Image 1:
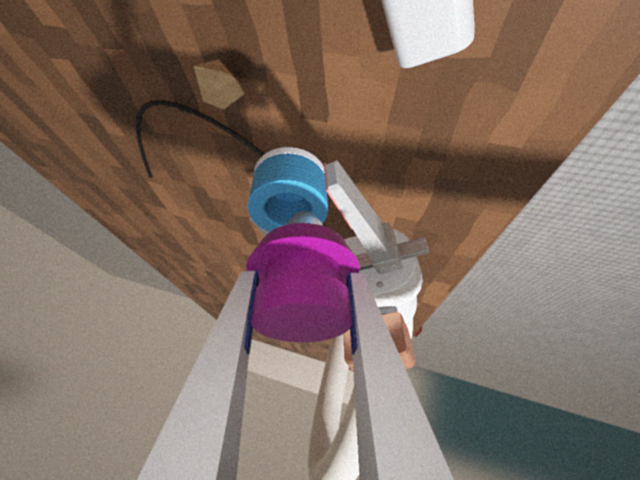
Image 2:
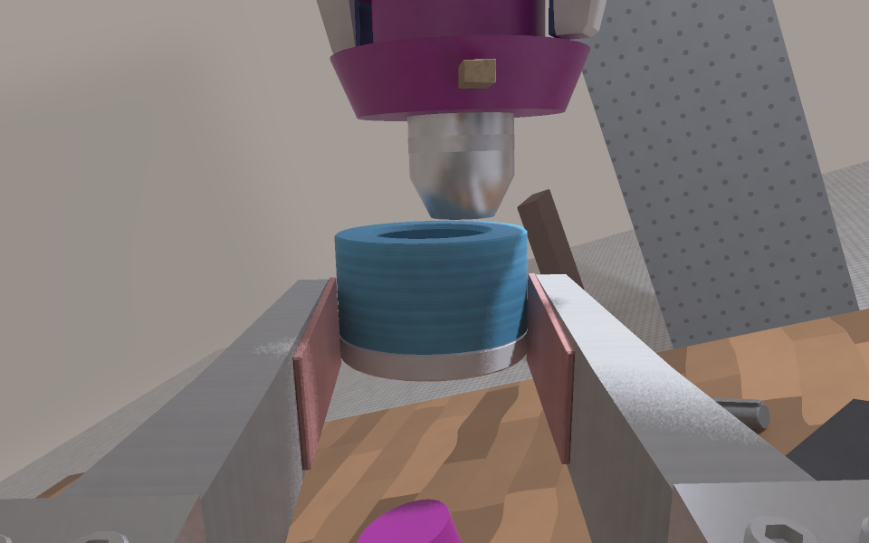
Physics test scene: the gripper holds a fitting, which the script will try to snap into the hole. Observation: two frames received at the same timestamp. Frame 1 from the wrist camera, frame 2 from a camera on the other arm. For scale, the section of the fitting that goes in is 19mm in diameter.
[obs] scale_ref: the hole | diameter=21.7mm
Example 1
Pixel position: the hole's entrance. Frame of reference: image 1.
[288, 211]

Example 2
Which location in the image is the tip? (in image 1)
[304, 219]

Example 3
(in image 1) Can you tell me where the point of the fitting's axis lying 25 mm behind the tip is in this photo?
[303, 265]

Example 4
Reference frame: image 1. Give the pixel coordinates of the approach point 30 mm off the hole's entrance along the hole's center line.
[284, 266]

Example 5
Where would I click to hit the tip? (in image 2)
[462, 216]

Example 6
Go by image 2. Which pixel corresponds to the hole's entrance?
[430, 230]

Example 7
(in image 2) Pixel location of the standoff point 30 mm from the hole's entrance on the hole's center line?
[426, 68]

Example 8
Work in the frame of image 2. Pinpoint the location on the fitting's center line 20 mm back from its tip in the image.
[460, 104]

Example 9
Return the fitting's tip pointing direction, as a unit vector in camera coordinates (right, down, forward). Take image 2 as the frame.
[0.03, 0.98, 0.18]

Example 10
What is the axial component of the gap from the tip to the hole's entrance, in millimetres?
3

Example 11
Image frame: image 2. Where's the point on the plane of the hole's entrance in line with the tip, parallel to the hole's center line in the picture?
[463, 233]

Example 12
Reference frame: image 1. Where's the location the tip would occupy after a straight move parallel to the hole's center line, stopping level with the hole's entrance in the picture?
[304, 215]

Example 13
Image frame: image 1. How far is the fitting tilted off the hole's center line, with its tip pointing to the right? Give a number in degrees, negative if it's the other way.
0

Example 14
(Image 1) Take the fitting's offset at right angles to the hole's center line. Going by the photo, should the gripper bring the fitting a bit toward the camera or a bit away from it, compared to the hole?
A bit toward the camera, 2 mm.

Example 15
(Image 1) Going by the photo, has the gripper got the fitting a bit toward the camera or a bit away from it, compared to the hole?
A bit away from the camera, 2 mm.
